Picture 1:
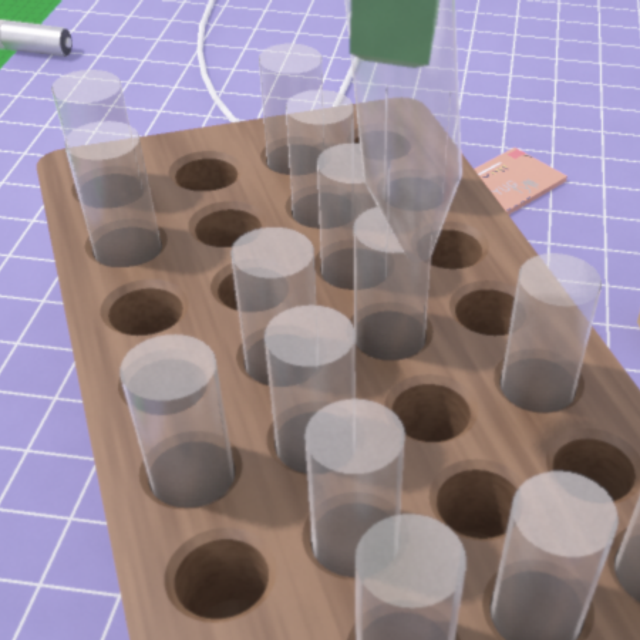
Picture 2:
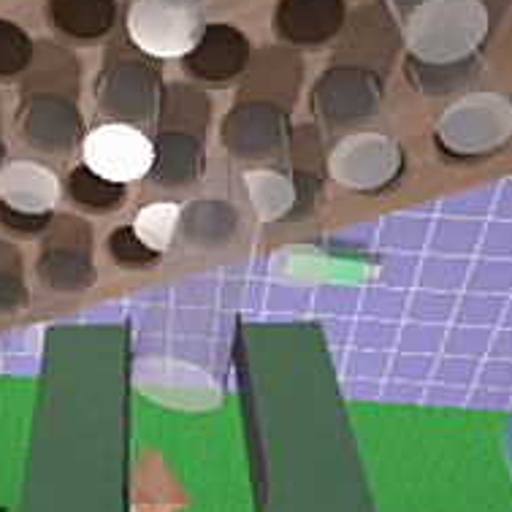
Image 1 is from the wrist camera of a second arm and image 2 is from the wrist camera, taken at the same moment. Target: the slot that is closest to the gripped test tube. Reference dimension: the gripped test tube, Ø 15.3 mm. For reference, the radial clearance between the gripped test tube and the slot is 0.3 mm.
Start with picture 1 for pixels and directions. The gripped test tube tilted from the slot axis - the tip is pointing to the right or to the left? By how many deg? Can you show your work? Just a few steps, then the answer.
Tip at (418,256)
30 mm back along its center line: (404,67)
If it were straight, that would be at (429,83)
The difference has a component of 26.4 px to the left
At about 7.03 px/mm, that's 26.4 / 7.03 = 3.8 mm
Its rear end leans asin(3.8 / 30) = 7° that way, so its tip points to the right
=> Right, 7 degrees
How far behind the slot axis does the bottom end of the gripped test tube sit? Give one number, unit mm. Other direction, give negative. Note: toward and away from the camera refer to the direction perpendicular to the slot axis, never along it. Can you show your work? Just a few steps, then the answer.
Picture 1: tip at (418,256), slot at (431,407)
Picture 2: tip at (232,168), slot at (216,56)
Let g be the gap along the axis, d the offset away from picture 1's camera, and s the offset to the right in picture 1
s ≈ -4.2 mm
In picture 1 it looks 24.5 mm out along the axis: 0.68 g + 0.73 d + 0.01 s = 24.5
In picture 2 it looks 3.0 mm across the axis (right is positive): -1.0 d = 3.0
Solving: g = 39.3 mm, d = -3.0 mm
=> -3.0
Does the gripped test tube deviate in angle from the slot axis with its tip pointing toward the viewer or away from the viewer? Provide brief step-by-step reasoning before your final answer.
If it were straight, the gripped test tube would be seen about 52° from end-on
It's seen about 64° from end-on
Its rear end leans 64 - 52 = 12° away from the viewer, so its tip points toward the viewer
=> Toward
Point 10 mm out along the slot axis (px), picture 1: (434,371)
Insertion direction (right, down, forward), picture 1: [-0.04, 0.67, 0.75]
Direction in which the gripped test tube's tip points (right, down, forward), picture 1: [0.07, 0.80, 0.59]
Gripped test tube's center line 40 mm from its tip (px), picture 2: (186,339)
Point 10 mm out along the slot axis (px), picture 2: (216,76)
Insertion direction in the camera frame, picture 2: [0.07, -0.56, 0.83]
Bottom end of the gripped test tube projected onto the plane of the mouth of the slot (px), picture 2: (229,71)
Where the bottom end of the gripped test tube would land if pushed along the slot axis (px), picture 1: (409,417)
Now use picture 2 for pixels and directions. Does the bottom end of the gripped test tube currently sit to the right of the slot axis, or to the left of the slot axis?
Right
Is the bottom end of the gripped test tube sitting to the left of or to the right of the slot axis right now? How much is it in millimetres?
Right, 2.9 mm
